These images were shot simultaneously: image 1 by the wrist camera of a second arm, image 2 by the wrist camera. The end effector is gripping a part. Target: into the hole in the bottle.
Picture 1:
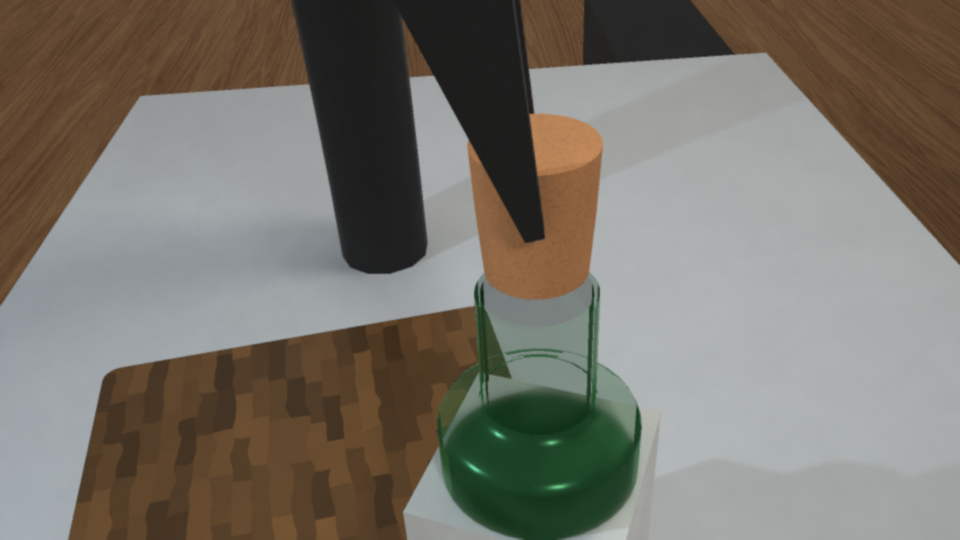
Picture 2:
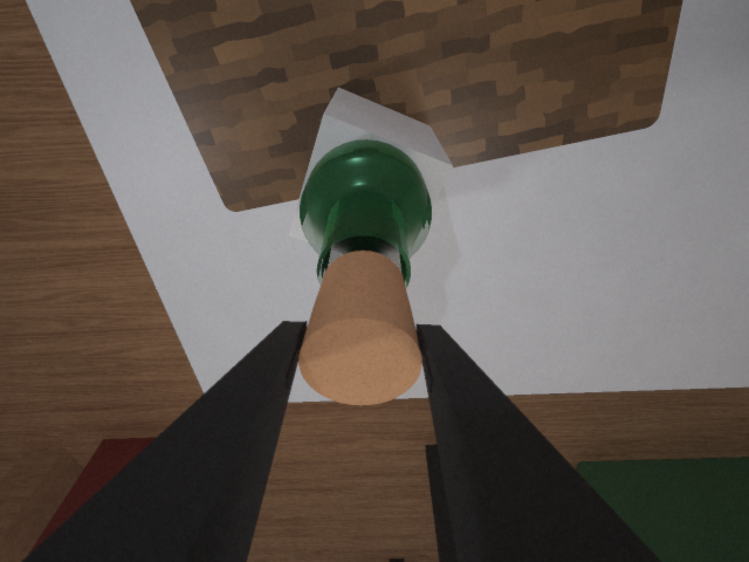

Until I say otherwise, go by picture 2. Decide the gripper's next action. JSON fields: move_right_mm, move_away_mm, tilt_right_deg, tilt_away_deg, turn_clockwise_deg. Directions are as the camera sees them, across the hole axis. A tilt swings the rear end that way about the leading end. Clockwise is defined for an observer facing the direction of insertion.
{"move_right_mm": 0.0, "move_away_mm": 0.0, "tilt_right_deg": 0, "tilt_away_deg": 0, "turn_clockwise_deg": 0}
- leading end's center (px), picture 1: (536, 267)
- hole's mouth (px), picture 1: (536, 290)
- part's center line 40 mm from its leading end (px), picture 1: (534, 143)
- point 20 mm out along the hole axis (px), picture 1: (536, 233)
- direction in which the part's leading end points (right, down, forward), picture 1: [0.05, 0.81, 0.58]
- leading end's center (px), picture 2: (363, 286)
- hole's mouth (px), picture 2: (363, 273)
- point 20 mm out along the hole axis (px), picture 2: (362, 305)
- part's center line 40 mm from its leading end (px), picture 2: (360, 365)
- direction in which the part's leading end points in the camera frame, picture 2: [0.00, -0.56, 0.83]
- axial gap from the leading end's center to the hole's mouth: 8 mm
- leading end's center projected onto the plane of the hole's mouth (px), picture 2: (363, 273)
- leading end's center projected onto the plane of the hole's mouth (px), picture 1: (536, 290)
